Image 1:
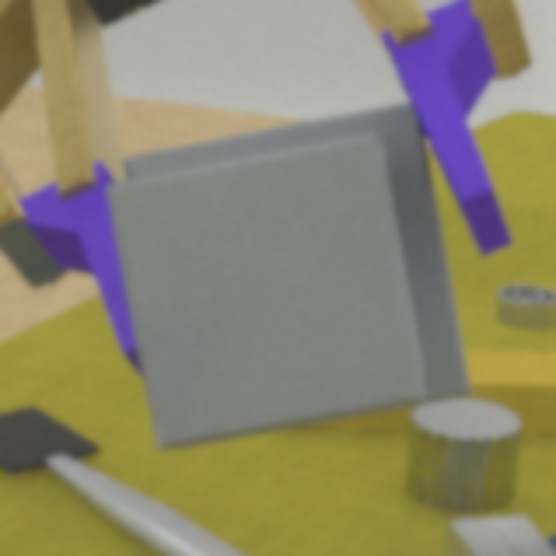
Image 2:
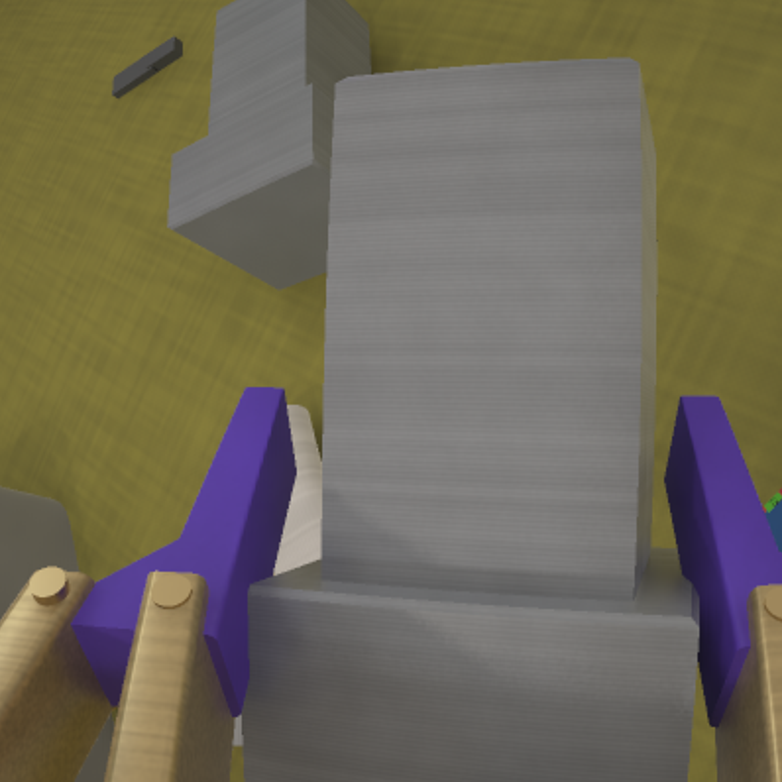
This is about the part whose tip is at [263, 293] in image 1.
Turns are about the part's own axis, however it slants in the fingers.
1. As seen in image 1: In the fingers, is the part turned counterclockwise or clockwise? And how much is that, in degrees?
Clockwise, 13 deg

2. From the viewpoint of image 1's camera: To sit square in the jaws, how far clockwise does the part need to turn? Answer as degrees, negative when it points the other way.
-13
